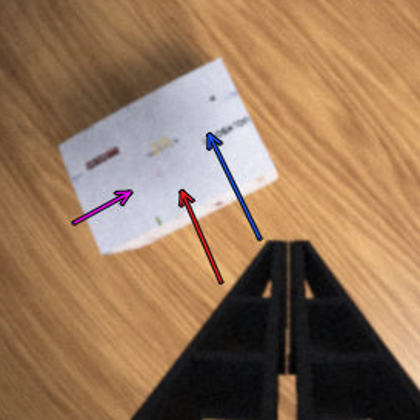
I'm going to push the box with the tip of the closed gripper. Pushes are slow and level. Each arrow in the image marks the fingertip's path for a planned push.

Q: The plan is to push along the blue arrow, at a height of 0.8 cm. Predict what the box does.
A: It slides, and turns counterclockwise by about 35° (seen from above).
